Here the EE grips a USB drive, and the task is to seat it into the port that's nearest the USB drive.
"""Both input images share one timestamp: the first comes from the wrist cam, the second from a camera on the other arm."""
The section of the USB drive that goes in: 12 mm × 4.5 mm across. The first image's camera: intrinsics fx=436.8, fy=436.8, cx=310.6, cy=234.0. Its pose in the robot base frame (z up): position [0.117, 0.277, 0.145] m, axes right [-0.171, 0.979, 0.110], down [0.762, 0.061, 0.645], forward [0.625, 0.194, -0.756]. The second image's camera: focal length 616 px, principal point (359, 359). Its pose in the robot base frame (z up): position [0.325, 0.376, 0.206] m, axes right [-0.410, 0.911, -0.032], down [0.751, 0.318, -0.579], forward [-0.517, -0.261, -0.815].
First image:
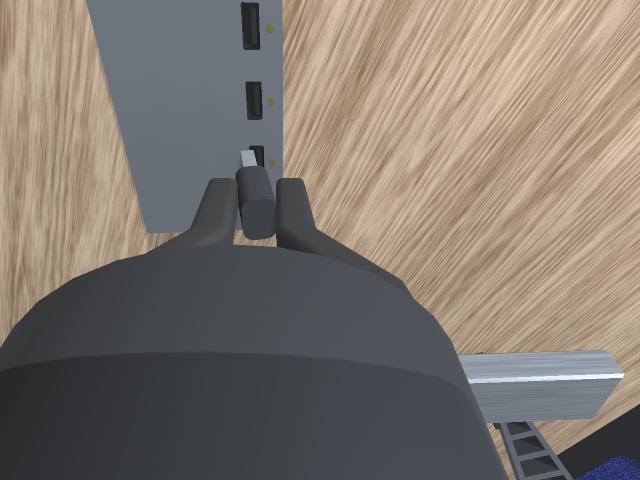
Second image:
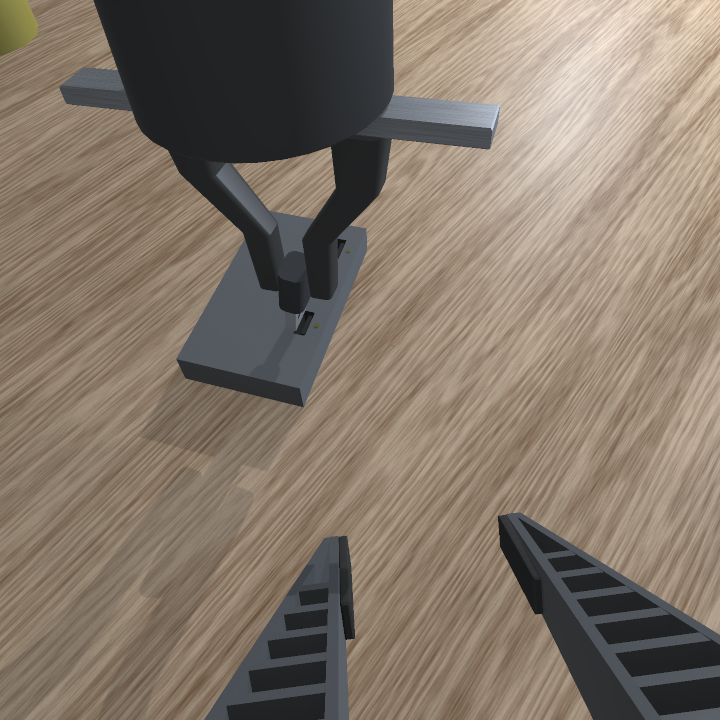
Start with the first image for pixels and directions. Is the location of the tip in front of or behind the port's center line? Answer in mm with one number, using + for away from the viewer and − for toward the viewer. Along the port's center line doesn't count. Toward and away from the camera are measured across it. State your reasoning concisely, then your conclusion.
The first image: tip at (247, 165), port at (257, 161)
The second image: tip at (295, 318), port at (304, 322)
Let g be the gap along the axis, d the offset away from the first image's camera, and s the offset to the right in the first image
s ≈ -3.2 mm
In the first image it looks 1.3 mm out along the axis: 0.51 g + 0.86 d + 0.02 s = 1.3
In the second image it looks 2.2 mm out along the axis: 0.63 g - 0.68 d - 0.37 s = 2.2
Solving: g = 2.0 mm, d = 0.4 mm
=> +0.4
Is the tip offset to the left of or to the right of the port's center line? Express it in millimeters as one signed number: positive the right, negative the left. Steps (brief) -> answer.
Tip at (247, 165), port at (257, 161)
Gap along the axis ≈ 2.0 mm
Pushed straight in, it lands at (247, 162)
Its miss has a component of 9.5 px to the left
Scale that way ≈ 2.94 px/mm
Offset = 9.5 / 2.94 = 3.2 mm
=> -3.2
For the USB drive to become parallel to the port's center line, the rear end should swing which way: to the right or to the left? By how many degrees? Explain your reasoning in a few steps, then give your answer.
Tip at (247, 165)
30 mm back along its center line: (259, 218)
If it were straight, that would be at (247, 220)
The difference has a component of 12.1 px to the right
At about 3.51 px/mm, that's 12.1 / 3.51 = 3.4 mm
Its rear end leans asin(3.4 / 30) = 7° that way, so its tip points to the left
=> Left, 7 deg
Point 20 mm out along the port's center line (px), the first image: (258, 195)
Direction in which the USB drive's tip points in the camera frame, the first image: [-0.22, -0.63, 0.75]
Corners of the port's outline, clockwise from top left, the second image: (303, 310), (314, 312), (304, 335), (293, 333)
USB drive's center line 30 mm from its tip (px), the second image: (295, 267)
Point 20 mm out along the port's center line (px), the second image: (298, 289)
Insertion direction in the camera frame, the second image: [0.03, 0.58, 0.81]
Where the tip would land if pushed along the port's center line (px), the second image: (296, 321)
